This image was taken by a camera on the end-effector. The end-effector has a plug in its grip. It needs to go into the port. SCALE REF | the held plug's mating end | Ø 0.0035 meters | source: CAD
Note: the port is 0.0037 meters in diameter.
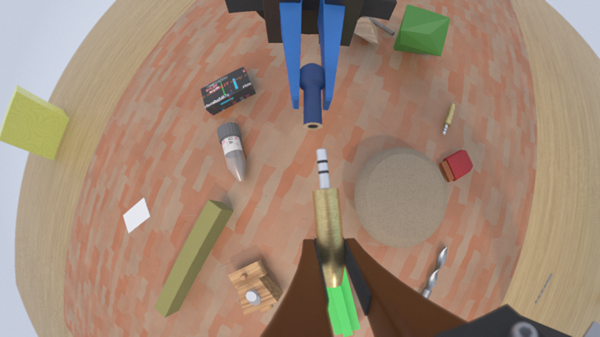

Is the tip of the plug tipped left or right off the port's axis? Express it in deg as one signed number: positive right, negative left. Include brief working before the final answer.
Tip at (321, 148)
30 mm back along its center line: (329, 238)
If it were straight, that would be at (321, 238)
The difference has a component of 8.4 px right
At about 3.07 px/mm, that's 8.4 / 3.07 = 2.7 mm
Its rear end leans asin(2.7 / 30) = 5° that way, so its tip points left
Final answer: -5
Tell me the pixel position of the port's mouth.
(312, 126)
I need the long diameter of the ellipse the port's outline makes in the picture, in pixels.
11 px
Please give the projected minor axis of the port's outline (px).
4 px
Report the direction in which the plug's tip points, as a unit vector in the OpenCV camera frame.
[-0.09, -0.98, 0.18]
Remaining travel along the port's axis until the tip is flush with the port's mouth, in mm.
8.1 mm
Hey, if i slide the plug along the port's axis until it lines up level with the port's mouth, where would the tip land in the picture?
(320, 126)
